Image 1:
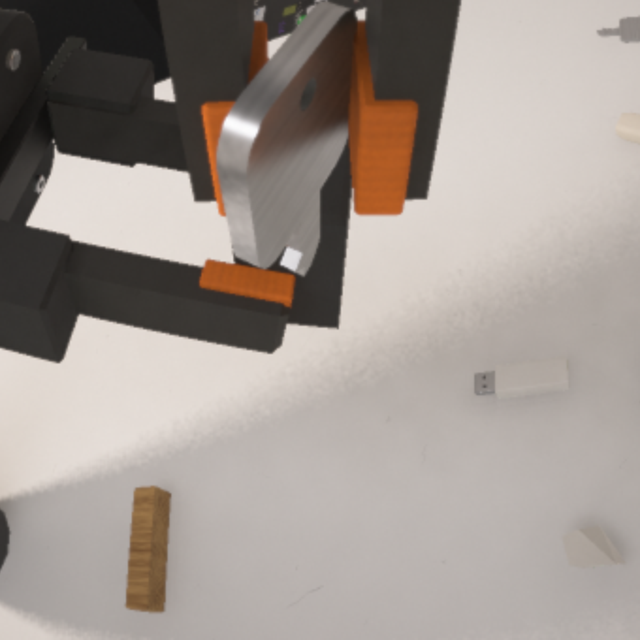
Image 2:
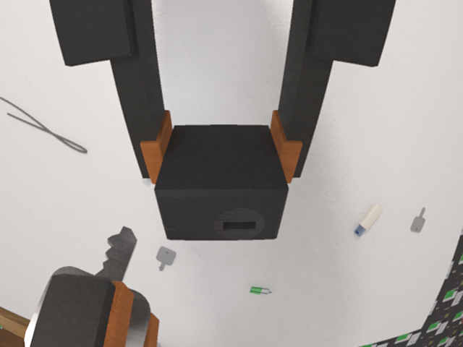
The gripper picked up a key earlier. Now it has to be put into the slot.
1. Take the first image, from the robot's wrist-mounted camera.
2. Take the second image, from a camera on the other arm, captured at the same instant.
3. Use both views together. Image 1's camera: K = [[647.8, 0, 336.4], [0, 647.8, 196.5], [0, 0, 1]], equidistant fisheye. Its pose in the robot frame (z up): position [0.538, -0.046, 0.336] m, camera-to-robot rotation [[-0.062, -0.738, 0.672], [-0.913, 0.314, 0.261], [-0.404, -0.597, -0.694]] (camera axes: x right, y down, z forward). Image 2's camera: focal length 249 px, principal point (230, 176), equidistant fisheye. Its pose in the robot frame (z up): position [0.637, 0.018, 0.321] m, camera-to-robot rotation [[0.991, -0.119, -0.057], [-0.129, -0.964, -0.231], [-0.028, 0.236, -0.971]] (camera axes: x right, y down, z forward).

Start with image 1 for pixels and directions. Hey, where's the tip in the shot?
(300, 266)
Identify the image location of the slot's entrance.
(311, 131)
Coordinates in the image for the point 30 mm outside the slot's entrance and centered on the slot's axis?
(314, 1)
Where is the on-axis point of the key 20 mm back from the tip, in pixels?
(297, 194)
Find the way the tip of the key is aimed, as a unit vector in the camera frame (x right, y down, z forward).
[-0.03, 0.59, 0.81]
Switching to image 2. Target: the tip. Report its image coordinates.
(127, 229)
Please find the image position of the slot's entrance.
(239, 225)
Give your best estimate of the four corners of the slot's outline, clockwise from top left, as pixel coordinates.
(223, 221), (256, 221), (255, 228), (223, 229)
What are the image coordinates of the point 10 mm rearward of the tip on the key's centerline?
(115, 256)
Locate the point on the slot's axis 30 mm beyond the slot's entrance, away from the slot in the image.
(246, 329)
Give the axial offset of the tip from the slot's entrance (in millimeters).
0.7 mm
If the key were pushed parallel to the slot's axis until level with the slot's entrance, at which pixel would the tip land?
(127, 228)
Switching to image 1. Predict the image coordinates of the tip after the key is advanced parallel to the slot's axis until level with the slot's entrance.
(300, 269)
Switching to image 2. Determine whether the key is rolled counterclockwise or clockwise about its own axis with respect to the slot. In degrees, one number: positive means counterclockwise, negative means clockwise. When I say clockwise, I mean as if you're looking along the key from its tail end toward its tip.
-20.3
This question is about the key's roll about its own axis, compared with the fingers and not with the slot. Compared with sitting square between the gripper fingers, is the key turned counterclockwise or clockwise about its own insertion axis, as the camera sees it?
Clockwise
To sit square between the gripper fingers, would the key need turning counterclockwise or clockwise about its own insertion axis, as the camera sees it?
Counterclockwise
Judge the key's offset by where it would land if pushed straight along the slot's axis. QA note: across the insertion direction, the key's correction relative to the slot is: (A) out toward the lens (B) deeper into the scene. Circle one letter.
A
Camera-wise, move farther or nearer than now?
Nearer
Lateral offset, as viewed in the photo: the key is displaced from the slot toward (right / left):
Left
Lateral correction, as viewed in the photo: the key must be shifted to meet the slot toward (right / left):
Right
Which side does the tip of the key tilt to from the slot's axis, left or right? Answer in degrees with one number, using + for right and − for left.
6.3
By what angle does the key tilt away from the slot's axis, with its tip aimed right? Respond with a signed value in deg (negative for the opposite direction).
6.3
